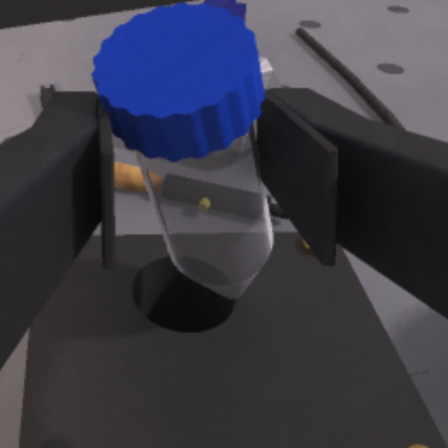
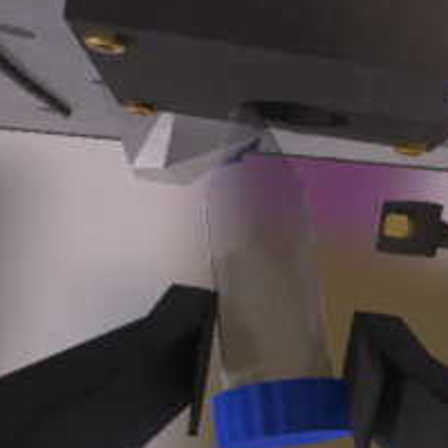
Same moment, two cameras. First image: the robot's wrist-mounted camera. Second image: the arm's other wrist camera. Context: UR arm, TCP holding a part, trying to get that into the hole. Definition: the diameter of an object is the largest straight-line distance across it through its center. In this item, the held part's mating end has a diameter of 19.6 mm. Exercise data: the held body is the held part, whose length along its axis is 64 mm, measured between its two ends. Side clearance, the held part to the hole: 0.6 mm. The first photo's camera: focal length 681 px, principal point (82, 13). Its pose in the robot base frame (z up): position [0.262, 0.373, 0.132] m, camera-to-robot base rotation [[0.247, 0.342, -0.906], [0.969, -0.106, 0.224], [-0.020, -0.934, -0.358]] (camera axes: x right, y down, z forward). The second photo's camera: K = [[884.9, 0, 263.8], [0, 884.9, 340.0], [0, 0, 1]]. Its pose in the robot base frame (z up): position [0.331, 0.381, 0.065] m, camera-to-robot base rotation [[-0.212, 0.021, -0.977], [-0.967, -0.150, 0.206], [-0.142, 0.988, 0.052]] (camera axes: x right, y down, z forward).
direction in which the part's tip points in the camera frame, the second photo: [-0.12, -0.97, 0.21]
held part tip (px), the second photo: (244, 112)
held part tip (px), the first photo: (231, 287)
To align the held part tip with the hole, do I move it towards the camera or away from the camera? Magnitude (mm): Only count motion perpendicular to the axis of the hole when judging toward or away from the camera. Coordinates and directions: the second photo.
0 mm
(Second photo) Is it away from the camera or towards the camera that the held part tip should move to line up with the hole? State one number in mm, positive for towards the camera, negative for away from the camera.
0
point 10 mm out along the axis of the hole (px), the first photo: (184, 251)
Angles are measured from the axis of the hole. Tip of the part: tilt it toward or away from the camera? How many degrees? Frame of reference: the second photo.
Toward, 16°
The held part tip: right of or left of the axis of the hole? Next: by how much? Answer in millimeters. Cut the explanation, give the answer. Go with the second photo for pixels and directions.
10 mm left
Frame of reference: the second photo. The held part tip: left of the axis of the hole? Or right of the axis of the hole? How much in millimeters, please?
10 mm left
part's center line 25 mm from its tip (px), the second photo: (259, 234)
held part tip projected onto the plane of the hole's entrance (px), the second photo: (244, 107)
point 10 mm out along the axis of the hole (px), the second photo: (287, 166)
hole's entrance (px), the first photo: (183, 291)
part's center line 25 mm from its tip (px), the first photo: (212, 213)
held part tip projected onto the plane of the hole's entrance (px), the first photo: (231, 291)
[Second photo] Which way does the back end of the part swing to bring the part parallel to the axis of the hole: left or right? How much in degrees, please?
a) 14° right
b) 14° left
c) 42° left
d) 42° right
b
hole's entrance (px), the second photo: (294, 114)
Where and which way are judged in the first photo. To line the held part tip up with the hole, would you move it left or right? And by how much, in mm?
10 mm left
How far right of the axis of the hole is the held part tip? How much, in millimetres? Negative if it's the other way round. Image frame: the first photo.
+10
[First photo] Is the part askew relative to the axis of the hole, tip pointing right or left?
right
